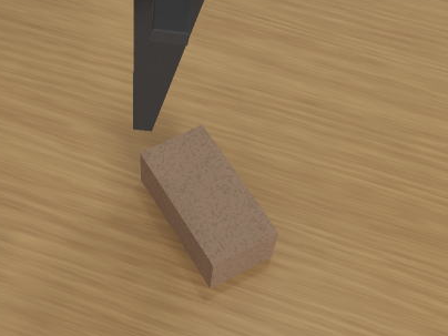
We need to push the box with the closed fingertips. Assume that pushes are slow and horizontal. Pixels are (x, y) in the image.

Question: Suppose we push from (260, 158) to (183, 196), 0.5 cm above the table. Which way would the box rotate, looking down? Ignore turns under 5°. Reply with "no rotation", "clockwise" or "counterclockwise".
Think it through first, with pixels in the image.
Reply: In the image, it goes mostly left.
The center of mass is at (206, 204). Projected to the push's height, it's at (205, 212).
The push's line passes above the center of mass.
Pushing left, above the center of mass, turns it counterclockwise.
Answer: counterclockwise
